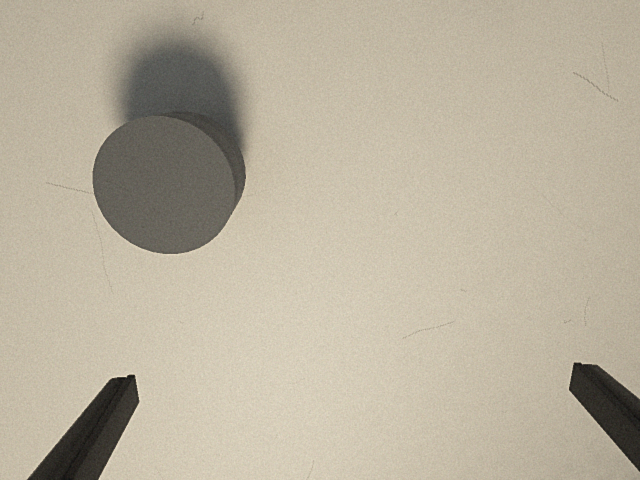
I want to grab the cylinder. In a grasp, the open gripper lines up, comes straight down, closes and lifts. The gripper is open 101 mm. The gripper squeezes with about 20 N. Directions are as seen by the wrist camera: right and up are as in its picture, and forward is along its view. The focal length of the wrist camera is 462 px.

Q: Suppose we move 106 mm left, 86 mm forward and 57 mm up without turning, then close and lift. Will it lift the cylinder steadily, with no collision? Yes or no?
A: No
